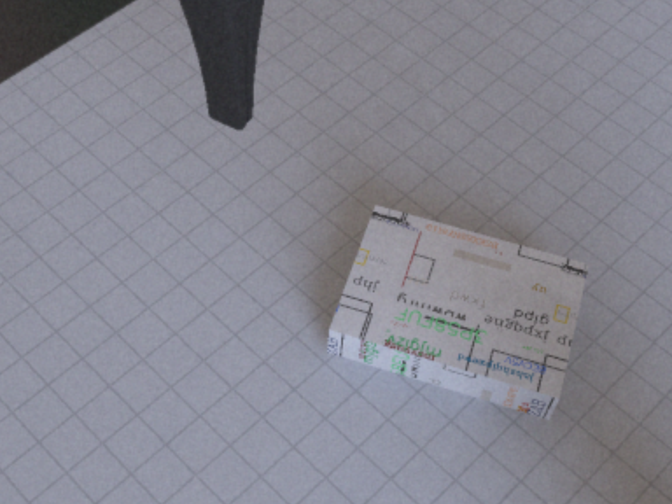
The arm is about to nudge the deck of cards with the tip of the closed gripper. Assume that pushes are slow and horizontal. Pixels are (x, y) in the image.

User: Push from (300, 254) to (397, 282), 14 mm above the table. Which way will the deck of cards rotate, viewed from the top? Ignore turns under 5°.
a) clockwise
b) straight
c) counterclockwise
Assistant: b
